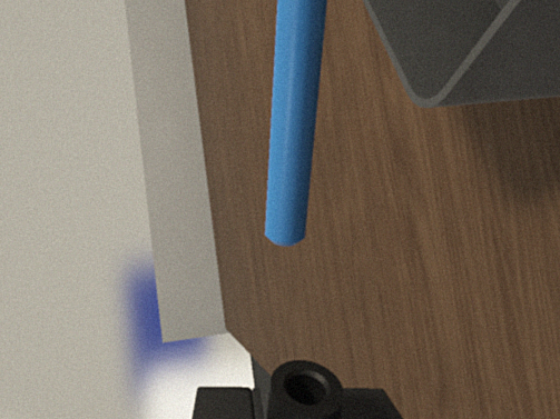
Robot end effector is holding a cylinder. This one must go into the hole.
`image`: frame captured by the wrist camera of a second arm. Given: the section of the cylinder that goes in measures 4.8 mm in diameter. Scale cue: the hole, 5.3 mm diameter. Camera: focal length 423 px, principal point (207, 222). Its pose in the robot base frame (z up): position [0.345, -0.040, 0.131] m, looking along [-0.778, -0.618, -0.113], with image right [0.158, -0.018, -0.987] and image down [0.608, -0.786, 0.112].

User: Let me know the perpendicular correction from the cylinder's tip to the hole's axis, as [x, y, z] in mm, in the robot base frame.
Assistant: [3.7, 0.5, -3.9]

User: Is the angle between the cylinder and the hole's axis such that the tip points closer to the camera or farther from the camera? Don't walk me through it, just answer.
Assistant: closer

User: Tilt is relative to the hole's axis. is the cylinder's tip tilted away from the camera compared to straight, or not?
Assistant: no

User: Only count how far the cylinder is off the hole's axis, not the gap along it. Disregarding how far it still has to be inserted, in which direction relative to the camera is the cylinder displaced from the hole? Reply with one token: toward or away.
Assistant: away

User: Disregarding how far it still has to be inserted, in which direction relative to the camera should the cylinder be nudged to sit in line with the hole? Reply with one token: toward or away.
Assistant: toward

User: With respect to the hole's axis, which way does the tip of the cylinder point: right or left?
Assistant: right

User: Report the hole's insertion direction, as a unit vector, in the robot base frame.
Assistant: [0.20, -0.98, 0.06]

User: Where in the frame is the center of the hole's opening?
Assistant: (306, 386)

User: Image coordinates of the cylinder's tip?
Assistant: (284, 240)

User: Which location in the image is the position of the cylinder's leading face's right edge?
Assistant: (297, 242)

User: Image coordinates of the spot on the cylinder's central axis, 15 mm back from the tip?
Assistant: (293, 115)

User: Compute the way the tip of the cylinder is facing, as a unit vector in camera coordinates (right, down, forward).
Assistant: [0.00, 0.93, 0.38]

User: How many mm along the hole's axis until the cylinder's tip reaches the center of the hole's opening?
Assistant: 21 mm

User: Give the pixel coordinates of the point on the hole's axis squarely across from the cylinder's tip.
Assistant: (327, 253)

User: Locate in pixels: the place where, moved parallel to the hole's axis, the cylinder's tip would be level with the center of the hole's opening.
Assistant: (271, 369)
